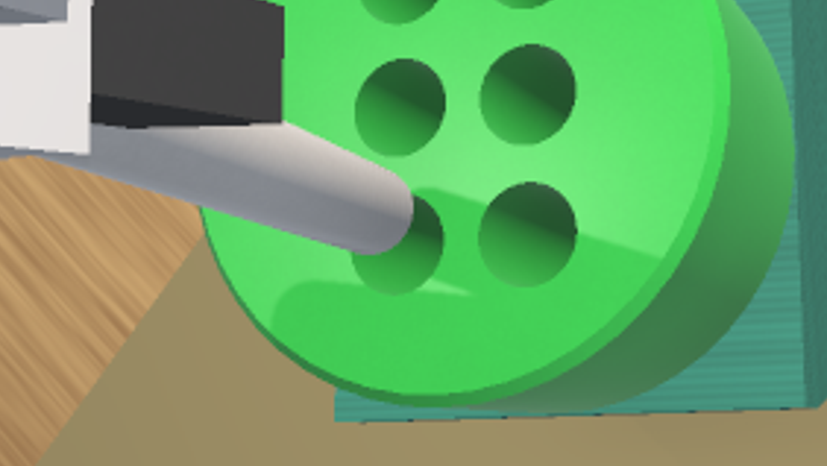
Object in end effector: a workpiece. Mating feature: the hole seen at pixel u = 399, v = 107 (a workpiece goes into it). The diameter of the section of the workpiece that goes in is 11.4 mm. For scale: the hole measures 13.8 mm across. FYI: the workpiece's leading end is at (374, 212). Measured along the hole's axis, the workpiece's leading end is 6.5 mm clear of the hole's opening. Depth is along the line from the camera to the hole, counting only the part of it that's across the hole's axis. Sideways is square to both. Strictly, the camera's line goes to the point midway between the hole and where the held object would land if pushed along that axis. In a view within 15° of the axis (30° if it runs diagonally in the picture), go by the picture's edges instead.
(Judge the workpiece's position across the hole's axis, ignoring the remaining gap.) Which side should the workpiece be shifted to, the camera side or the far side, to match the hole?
The far side, 6.8 mm.
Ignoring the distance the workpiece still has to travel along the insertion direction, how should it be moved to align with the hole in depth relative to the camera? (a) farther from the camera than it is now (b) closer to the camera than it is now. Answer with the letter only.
a
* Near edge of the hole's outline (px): (441, 124)
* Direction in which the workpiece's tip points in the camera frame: [0.17, 0.16, 0.97]
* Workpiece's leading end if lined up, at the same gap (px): (374, 95)
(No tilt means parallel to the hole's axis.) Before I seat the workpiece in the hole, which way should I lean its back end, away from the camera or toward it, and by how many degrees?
Away from the camera, by 5.5 degrees.
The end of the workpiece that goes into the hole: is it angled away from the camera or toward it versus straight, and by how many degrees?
Away from the camera, 5.5°
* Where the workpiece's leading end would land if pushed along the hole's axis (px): (399, 220)
